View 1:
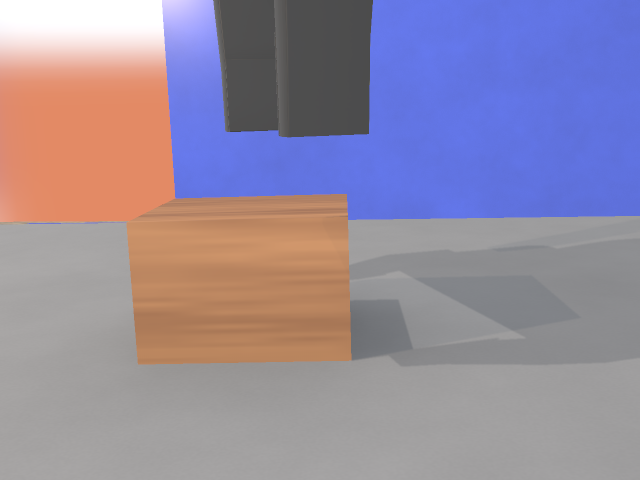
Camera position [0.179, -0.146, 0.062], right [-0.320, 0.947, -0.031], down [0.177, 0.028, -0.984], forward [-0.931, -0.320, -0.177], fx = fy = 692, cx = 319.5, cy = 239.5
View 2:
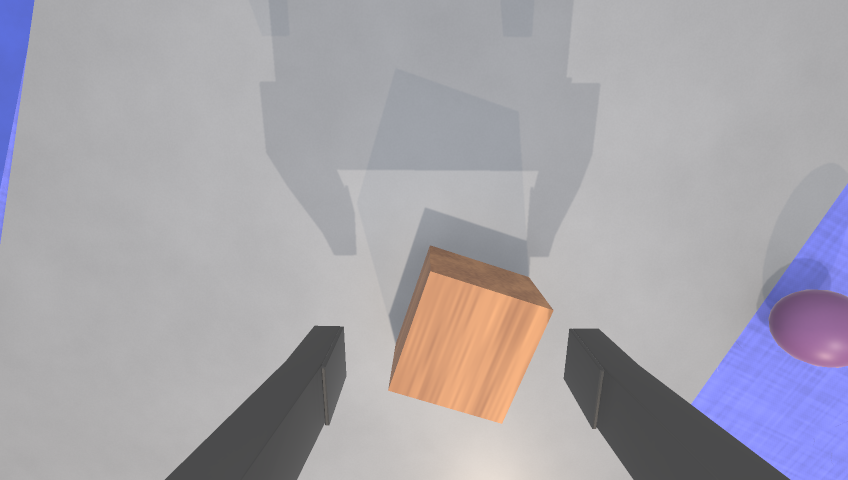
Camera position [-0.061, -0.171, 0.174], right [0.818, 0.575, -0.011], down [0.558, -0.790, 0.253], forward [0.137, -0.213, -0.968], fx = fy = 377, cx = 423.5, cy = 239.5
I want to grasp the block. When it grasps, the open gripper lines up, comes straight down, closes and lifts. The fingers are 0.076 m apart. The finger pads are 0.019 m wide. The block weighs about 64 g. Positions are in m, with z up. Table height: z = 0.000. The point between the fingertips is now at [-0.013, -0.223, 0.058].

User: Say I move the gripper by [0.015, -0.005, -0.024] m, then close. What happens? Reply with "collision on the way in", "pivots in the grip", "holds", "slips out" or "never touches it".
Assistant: holds

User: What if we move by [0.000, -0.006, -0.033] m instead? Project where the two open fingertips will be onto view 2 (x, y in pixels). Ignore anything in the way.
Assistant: [353, 321] and [529, 323]

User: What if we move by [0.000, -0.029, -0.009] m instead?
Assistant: [310, 393] and [507, 396]

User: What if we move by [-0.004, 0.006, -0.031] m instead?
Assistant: [360, 297] and [541, 299]
